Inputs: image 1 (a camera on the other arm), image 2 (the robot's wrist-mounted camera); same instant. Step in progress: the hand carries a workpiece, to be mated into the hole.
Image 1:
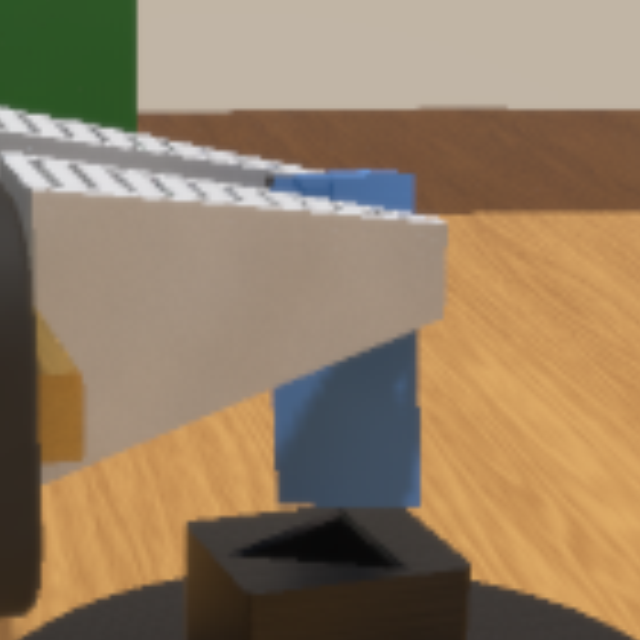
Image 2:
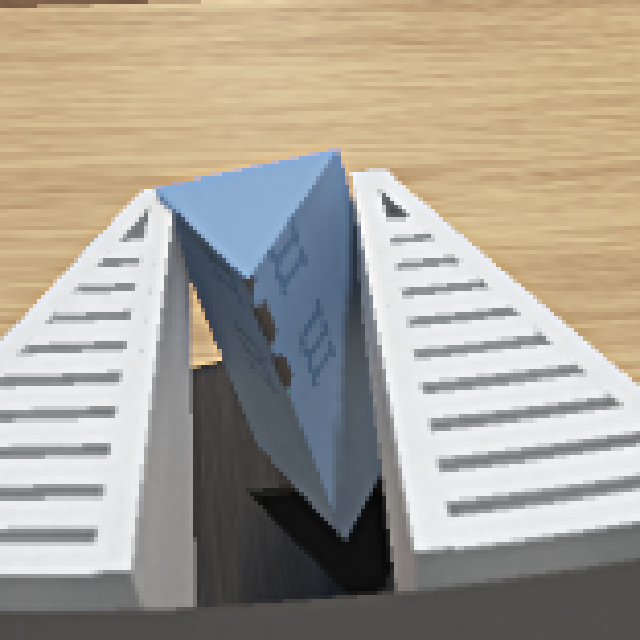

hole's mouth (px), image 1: (325, 543)
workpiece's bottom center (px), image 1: (357, 498)
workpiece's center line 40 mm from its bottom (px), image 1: (348, 216)
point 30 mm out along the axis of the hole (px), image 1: (330, 339)
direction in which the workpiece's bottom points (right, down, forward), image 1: [0.04, 0.96, 0.28]
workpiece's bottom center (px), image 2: (337, 466)
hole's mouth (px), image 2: (351, 522)
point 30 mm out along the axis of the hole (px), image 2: (339, 368)
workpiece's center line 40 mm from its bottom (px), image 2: (260, 245)
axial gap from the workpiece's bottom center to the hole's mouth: 6.0 mm
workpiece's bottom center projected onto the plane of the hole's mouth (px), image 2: (339, 493)
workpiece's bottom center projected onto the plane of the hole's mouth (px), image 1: (356, 537)

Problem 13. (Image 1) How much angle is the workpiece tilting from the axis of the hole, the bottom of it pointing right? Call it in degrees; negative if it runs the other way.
+3

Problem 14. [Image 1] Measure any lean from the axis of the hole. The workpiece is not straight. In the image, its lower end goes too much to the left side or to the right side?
right

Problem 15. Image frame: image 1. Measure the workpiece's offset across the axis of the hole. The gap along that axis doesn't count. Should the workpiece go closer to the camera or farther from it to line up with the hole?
Closer

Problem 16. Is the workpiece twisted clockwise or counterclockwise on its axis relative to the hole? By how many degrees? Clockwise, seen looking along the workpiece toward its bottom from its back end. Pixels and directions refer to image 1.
clockwise, 4 degrees

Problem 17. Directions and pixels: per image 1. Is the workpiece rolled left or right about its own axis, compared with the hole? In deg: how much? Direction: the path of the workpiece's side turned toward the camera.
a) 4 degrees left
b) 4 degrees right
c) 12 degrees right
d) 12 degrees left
a

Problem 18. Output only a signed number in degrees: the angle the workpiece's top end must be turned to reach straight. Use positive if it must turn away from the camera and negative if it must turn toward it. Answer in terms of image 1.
-9

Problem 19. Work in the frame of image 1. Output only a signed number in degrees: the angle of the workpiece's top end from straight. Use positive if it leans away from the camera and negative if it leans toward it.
9
